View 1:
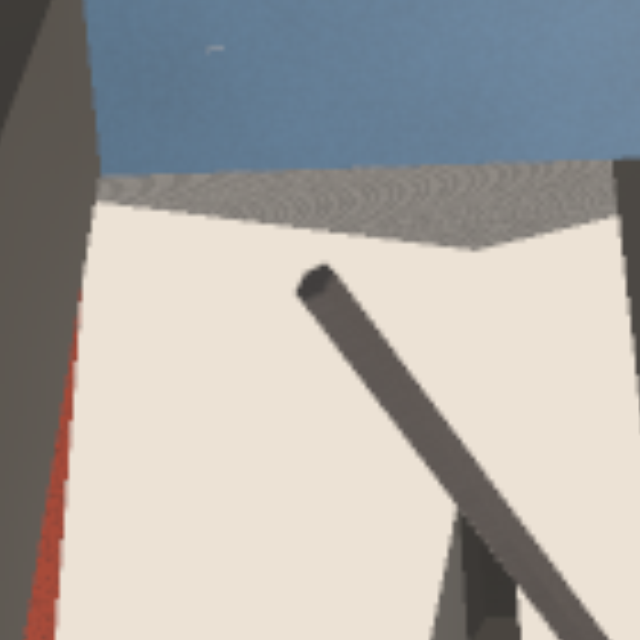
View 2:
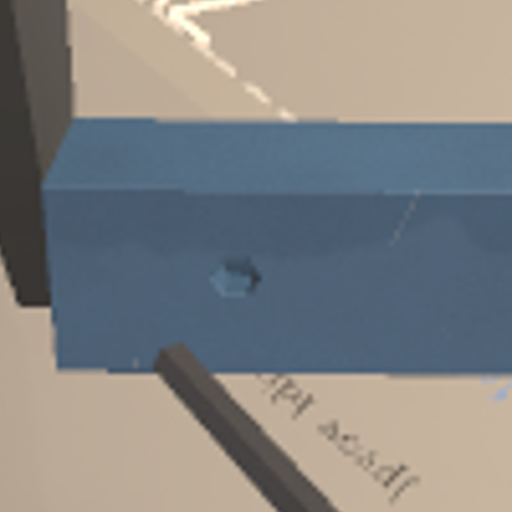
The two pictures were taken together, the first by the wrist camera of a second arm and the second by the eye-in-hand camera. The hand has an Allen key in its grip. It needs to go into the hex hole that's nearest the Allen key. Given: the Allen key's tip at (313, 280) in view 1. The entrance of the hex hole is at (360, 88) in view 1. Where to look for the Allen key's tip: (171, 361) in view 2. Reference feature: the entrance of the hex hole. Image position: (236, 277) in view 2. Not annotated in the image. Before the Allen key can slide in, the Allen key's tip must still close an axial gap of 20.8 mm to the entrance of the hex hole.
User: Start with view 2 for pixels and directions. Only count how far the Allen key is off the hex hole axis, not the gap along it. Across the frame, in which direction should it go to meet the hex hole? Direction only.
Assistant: right
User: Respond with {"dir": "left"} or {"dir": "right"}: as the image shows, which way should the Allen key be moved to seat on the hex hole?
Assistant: {"dir": "right"}
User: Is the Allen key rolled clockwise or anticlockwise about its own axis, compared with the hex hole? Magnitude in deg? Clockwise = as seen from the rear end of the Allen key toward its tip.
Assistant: Can't tell exactly from this view: probably between 27° clockwise and 7° anticlockwise. I'd look again from closer, or from another side.
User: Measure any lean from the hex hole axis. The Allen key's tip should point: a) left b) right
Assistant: b
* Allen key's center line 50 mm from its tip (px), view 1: (561, 609)
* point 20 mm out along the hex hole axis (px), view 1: (366, 267)
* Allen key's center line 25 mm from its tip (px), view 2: (279, 480)
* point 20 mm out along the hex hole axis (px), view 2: (221, 362)
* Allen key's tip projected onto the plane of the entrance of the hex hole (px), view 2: (192, 272)
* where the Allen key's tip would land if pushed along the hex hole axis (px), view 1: (305, 94)
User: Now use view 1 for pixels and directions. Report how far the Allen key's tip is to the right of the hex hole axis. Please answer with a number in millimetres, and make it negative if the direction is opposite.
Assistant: -5.0
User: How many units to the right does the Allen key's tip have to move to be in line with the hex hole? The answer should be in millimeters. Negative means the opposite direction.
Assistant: 5.0
